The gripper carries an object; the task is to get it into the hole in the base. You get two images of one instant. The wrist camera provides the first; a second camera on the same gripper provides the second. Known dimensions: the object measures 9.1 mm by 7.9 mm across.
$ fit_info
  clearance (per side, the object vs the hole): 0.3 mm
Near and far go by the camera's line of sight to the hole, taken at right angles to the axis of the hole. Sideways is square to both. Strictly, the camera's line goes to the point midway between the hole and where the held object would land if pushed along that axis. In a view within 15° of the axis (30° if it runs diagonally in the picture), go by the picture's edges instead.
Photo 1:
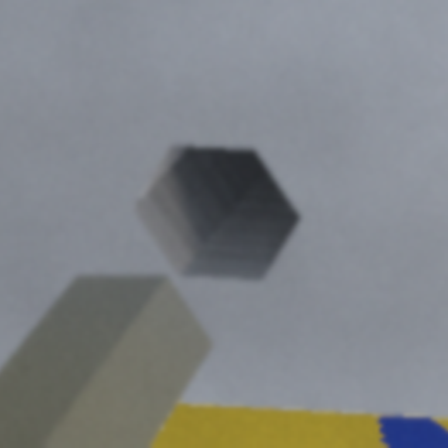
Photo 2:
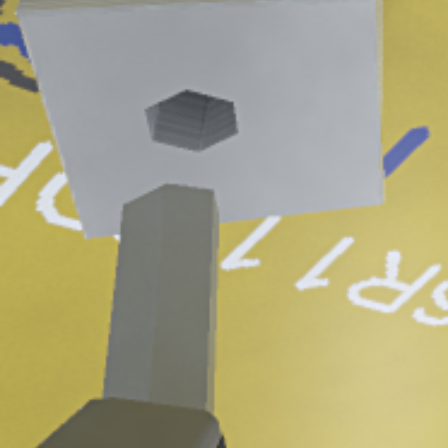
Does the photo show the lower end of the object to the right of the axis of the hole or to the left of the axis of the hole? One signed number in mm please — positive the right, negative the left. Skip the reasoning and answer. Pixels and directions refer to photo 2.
0

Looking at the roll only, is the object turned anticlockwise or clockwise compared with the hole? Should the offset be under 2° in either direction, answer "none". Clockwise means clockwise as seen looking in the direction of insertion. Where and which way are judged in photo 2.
none

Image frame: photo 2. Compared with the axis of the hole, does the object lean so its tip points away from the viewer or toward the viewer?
Toward

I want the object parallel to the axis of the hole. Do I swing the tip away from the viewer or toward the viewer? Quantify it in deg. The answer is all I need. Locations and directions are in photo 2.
Away, 5°

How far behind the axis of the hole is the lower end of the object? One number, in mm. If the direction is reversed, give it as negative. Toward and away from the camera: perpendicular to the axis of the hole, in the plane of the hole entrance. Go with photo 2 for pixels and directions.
1
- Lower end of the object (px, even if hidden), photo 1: (128, 339)
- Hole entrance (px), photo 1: (216, 213)
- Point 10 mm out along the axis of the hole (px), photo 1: (131, 317)
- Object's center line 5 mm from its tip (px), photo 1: (89, 393)
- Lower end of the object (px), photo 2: (173, 205)
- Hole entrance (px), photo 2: (192, 121)
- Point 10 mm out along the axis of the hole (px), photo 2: (178, 191)
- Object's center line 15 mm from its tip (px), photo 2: (163, 342)
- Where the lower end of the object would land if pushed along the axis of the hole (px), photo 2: (189, 125)
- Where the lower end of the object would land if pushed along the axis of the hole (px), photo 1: (225, 219)

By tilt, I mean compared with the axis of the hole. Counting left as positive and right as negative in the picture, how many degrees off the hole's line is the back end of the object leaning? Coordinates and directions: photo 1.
-2°

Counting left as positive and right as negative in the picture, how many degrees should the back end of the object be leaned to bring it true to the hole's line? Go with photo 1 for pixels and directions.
2°
